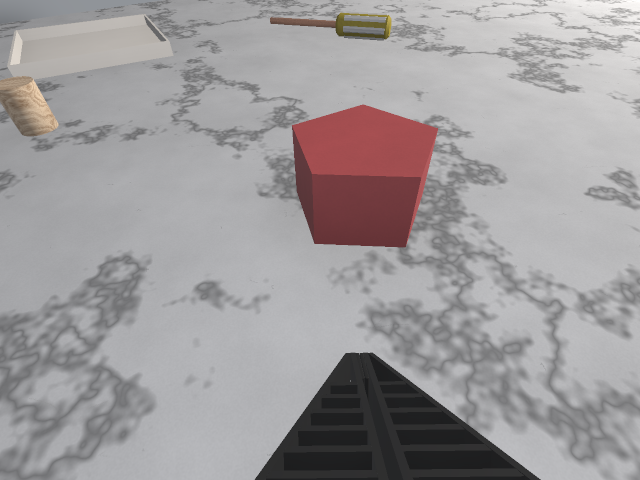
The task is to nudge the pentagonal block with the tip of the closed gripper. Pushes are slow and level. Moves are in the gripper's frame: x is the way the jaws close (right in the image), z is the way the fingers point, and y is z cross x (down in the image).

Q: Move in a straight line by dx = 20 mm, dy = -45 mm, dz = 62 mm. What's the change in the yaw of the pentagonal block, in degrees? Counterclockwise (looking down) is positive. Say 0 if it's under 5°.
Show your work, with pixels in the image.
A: The push goes from [359, 366] to [385, 216].
In the image, it goes mostly up.
The center of mass is at [361, 175]. Projected to the push's height, it's at [360, 193].
The push's line passes right of the center of mass.
Pushing up, right of the center of mass, turns it counterclockwise.
Answer: 11

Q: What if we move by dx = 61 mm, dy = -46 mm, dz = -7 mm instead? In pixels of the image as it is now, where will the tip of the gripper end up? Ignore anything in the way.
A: [567, 231]
